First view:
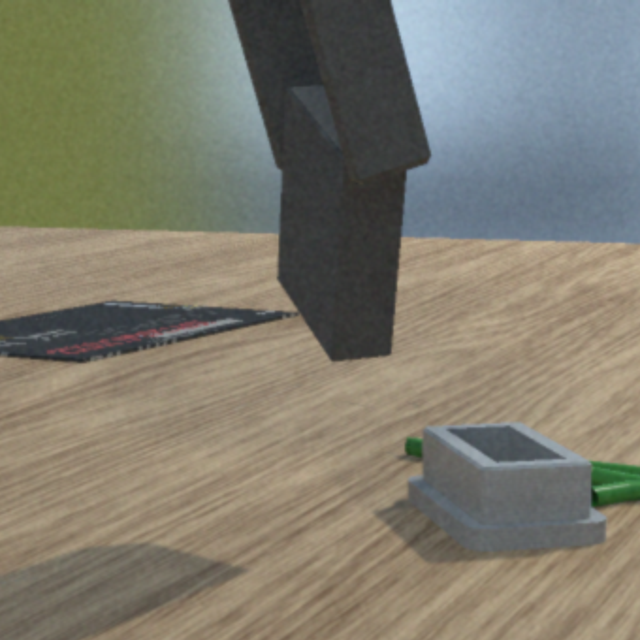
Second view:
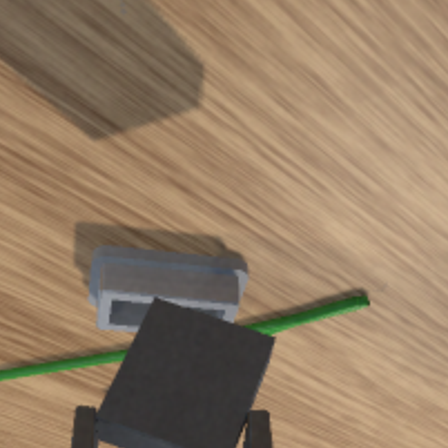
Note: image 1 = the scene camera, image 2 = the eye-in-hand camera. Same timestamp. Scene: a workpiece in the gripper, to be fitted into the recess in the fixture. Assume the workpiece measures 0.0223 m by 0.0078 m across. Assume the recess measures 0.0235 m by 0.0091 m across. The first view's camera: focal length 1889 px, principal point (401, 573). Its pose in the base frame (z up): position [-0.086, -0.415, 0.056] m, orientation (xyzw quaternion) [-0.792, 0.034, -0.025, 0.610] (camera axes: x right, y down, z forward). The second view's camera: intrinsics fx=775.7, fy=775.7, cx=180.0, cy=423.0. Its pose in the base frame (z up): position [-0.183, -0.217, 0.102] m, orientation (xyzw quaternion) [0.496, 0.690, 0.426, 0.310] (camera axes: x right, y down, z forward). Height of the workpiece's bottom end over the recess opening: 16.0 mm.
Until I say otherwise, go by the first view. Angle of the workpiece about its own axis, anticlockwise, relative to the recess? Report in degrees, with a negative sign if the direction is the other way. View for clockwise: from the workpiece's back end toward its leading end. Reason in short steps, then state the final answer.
Across its leading end, its midline runs from (302, 321) to (361, 315)
Matched to the recess, that would run from (302, 319) to (362, 317)
So it's rolled about 7° anticlockwise
Final answer: 7
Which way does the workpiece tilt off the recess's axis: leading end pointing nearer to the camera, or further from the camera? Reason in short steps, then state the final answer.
If it were straight, the workpiece would be seen about 83° from end-on
It's seen about 63° from end-on
Its back end leans 83 - 63 = 20° nearer to the camera, so its leading end points further from the camera
Final answer: Further
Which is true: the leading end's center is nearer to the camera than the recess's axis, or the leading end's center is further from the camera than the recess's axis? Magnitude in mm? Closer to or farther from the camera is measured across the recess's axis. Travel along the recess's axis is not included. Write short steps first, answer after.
The first view: leading end at (332, 318), recess at (503, 443)
The second view: leading end at (213, 329), recess at (166, 317)
Let g be the gap along the axis, d the offset away from the first view's camera, and s the offset to the right in the first view
s ≈ -21.8 mm
In the first view it looks 15.5 mm out along the axis: 0.98 g + 0.19 d + 0.01 s = 15.5
In the second view it looks 8.4 mm across the axis (right is positive): 0.93 d - 0.38 s = 8.4
Solving: g = 16.0 mm, d = 0.1 mm
Final answer: 0.1 mm further
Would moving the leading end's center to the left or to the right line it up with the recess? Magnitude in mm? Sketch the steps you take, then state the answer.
Leading end at (332, 318), recess at (503, 443)
Gap along the axis ≈ 16.0 mm
Pushed straight in, it lands at (333, 443)
Its miss has a component of 169.7 px to the left
Scale that way ≈ 7.79 px/mm
Offset = 169.7 / 7.79 = 21.8 mm
Final answer: 21.8 mm right
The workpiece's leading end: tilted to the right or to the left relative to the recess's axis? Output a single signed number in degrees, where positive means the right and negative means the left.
-5
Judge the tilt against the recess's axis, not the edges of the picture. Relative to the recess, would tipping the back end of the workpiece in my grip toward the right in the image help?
No
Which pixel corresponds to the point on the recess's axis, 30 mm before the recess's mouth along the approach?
(506, 205)
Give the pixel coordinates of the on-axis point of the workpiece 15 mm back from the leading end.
(339, 208)
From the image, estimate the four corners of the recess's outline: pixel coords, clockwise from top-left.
(444, 428), (509, 425), (567, 458), (496, 462)
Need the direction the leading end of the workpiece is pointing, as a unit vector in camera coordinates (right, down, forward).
[-0.08, 0.82, 0.57]
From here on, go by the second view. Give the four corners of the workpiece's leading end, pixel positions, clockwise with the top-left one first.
(155, 295), (276, 336), (269, 361), (154, 322)
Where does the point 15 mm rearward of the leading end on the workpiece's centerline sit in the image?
(183, 396)
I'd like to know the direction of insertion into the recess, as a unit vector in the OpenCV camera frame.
[0.01, -0.90, 0.45]
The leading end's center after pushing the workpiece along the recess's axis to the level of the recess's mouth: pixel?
(212, 257)
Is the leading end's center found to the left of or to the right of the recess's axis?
Right
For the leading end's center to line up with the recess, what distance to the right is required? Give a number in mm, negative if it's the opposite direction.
-9.1
